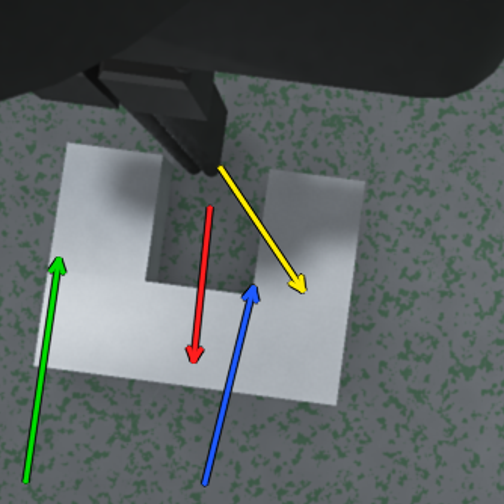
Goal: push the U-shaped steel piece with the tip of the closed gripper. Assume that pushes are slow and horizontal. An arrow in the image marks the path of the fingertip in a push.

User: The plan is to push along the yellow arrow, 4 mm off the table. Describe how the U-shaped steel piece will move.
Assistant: It slides, and turns clockwise by about 25° (seen from above).
